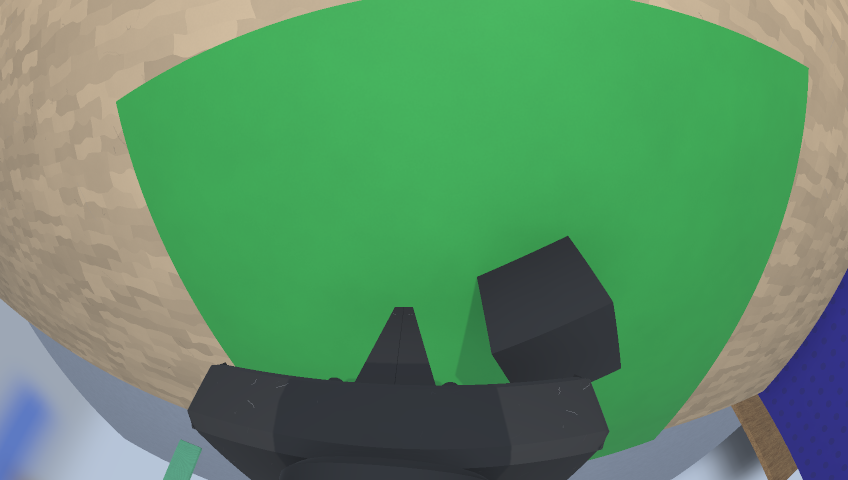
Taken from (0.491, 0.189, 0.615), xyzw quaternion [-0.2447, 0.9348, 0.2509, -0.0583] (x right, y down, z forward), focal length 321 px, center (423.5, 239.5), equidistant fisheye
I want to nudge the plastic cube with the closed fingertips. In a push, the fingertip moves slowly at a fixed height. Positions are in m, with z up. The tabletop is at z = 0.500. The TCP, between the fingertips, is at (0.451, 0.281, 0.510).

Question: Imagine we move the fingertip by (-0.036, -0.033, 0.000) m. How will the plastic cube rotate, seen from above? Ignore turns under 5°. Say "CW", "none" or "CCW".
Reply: CW
